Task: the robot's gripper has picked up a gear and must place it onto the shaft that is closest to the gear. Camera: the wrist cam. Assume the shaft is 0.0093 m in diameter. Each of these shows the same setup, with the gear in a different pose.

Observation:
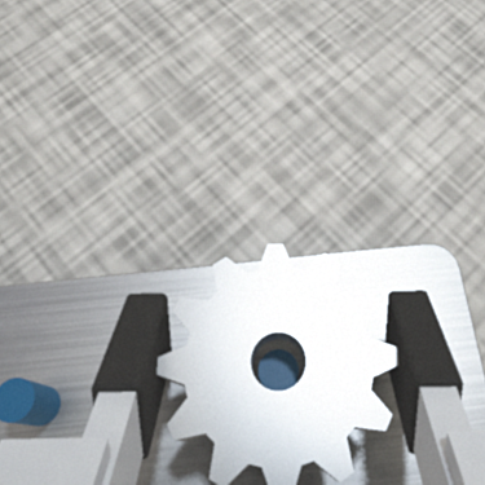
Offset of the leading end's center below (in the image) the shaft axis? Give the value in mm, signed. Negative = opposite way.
0.0
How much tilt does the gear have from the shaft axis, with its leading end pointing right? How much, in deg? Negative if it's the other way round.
0.0
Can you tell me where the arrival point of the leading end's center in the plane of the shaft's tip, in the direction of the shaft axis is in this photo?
(278, 370)
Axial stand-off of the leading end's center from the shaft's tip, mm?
Can't tell exactly when looking along the axis: roughly 0 to 13 mm. A side view would settle it.

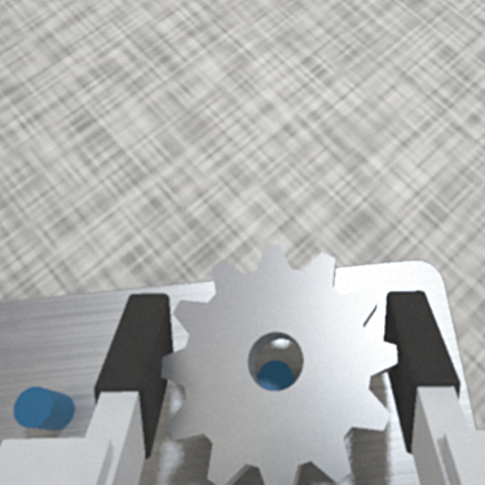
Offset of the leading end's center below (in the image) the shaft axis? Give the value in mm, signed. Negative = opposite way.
-0.5
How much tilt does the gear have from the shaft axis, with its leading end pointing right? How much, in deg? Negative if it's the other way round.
6.6
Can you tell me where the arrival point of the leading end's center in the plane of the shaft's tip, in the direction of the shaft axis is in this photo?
(280, 377)
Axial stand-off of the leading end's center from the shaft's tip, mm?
Can't tell exactly when looking along the axis: roughly 11 to 28 mm. A side view would settle it.

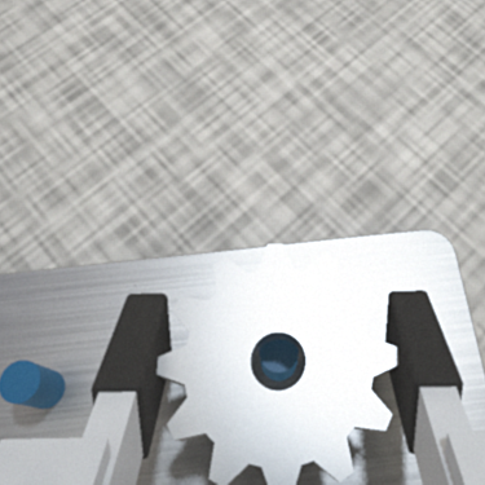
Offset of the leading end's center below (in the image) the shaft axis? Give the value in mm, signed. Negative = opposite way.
4.3
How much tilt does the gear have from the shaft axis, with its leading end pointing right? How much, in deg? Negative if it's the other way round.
0.3
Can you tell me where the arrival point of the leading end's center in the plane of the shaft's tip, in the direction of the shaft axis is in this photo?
(278, 370)
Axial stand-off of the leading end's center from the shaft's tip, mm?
Can't tell exactly when looking along the axis: roughly 0 to 14 mm. A side view would settle it.
